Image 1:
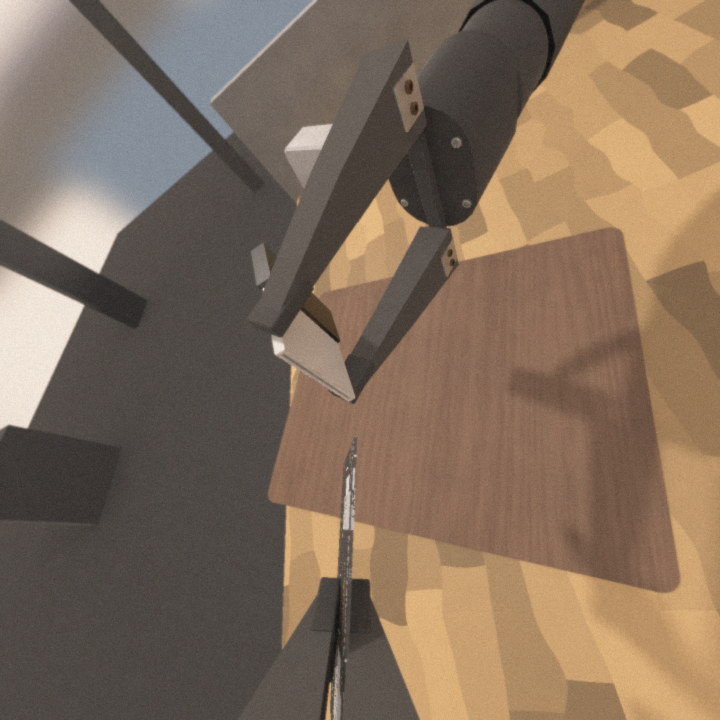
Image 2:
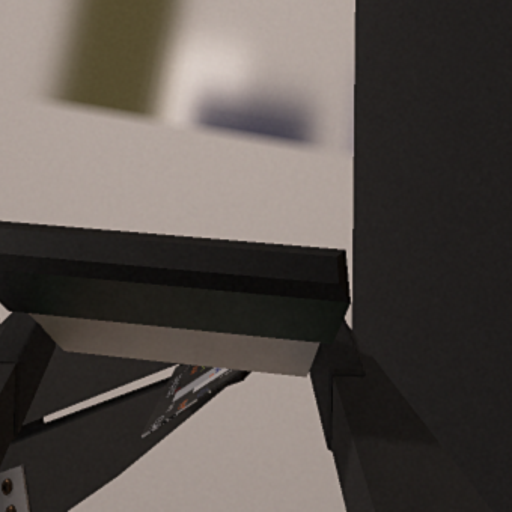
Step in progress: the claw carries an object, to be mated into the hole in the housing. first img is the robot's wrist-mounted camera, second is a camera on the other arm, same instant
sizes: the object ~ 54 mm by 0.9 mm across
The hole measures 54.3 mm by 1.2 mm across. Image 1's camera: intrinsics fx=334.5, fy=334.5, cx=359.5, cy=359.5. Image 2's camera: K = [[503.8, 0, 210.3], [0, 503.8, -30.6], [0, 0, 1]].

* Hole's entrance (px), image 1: [321, 380]
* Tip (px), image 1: [349, 452]
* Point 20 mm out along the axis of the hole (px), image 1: [333, 421]
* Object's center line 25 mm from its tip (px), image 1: [345, 520]
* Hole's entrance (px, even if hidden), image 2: [183, 352]
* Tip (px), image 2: [230, 378]
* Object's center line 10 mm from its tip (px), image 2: [230, 370]
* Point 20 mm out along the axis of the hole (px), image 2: [189, 371]
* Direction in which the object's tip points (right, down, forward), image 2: [-0.05, -0.48, -0.88]
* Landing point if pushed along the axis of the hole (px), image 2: [228, 350]
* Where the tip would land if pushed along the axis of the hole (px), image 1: [331, 389]
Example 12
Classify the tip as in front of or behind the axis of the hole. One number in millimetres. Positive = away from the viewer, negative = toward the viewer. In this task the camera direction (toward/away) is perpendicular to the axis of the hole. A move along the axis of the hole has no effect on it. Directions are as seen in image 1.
10.1
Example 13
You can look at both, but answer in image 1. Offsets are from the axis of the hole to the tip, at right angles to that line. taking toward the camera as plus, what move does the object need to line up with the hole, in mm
+10.1 mm
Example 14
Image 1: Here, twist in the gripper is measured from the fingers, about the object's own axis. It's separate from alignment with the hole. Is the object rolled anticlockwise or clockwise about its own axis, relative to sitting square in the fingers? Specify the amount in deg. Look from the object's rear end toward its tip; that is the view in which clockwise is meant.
6.9° clockwise
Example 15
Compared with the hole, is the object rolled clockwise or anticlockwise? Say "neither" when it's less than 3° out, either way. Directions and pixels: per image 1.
Clockwise
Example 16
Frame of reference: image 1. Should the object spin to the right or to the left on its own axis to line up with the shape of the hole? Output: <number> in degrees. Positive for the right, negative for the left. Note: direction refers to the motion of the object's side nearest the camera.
-32.4
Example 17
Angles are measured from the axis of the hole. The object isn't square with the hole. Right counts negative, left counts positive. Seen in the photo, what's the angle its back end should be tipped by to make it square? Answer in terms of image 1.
-18.8°
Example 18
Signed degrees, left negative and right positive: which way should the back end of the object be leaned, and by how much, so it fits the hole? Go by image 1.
+18.8°
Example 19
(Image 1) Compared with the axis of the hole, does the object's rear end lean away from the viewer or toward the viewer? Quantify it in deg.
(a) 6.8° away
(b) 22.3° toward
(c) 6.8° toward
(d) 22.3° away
a
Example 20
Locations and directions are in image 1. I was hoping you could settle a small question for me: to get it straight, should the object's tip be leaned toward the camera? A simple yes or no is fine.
No
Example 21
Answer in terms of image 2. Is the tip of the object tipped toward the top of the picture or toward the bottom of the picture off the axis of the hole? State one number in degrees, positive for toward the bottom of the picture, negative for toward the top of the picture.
19.9
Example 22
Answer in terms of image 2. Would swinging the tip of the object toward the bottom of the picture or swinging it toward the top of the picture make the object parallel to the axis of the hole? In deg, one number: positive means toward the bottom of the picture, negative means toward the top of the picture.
-19.9
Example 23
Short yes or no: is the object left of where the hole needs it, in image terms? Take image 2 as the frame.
No
